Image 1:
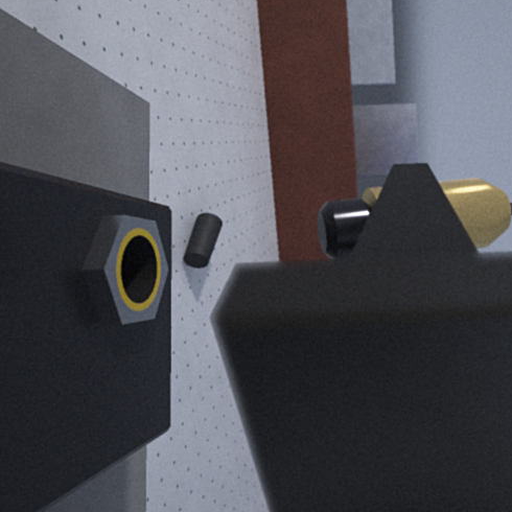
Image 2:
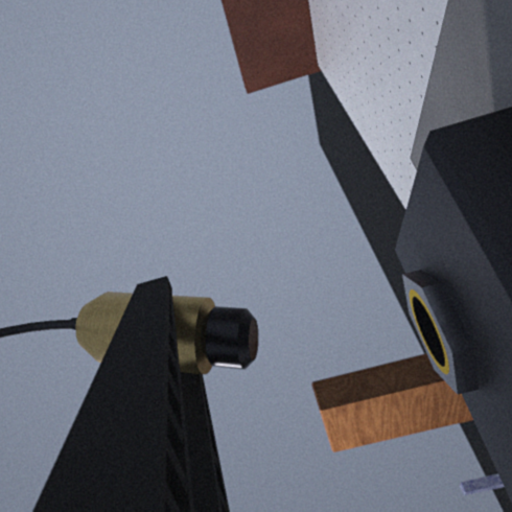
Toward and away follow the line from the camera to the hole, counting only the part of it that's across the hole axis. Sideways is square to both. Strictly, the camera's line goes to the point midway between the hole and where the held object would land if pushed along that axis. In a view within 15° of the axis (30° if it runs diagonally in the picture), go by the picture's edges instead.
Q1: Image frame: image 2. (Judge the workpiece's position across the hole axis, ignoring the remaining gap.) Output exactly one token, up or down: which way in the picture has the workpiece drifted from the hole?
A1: up
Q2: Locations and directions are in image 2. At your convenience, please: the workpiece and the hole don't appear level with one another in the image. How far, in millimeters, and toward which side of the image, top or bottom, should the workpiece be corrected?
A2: Toward the bottom, 8.6 mm
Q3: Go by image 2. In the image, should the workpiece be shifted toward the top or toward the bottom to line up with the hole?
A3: Toward the bottom
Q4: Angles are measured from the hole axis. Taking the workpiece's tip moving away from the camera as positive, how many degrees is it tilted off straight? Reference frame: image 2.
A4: -10°
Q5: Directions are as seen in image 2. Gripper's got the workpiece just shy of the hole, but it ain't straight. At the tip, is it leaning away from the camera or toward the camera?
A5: Toward
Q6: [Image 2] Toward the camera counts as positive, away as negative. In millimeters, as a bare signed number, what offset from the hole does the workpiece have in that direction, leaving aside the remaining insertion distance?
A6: -9.9
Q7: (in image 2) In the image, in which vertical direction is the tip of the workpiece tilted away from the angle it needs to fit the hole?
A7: Down
